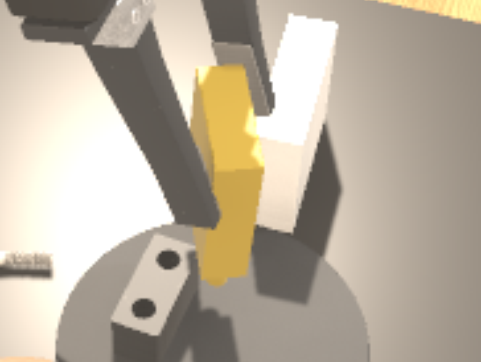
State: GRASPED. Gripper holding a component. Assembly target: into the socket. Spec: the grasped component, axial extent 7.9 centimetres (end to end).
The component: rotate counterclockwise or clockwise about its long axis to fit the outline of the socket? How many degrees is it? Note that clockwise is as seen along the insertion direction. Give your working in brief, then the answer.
Across its tip, its midline runs from (201, 252) to (222, 251)
Matched to the socket, that would run from (201, 248) to (221, 255)
So it's rolled about 30° counterclockwise
Answer: clockwise, 30°

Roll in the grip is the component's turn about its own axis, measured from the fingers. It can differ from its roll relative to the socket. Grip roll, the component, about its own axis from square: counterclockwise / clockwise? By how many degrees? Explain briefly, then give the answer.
Across its tip, its midline runs from (201, 252) to (222, 251)
Square in the fingers, that would run from (201, 248) to (221, 255)
So it's rolled about 30° counterclockwise
Answer: counterclockwise, 30°

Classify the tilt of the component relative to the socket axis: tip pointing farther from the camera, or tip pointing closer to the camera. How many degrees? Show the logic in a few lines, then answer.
If it were straight, the component would be seen about 36° from end-on
It's seen about 36° from end-on
Its upper end leans 36 - 36 = 0°
Answer: 0°

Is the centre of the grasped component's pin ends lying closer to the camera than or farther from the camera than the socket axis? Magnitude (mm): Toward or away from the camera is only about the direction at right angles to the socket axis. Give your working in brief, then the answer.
Tip at (211, 251), socket at (156, 284)
Gap along the axis ≈ 6.2 mm
Pushed straight in, it lands at (211, 261)
Its miss has a component of 23.7 px farther from the camera
Scale that way ≈ 2.13 px/mm
Offset = 23.7 / 2.13 = 11.1 mm
Answer: farther, 11.1 mm

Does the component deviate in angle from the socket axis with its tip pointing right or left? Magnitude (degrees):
left, 3°

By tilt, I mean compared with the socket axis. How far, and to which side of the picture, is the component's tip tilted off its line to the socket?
3° to the left
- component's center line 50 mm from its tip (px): (222, 169)
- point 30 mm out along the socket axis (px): (155, 237)
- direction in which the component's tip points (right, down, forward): [-0.03, 0.49, 0.87]
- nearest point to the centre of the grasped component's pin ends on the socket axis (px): (156, 274)
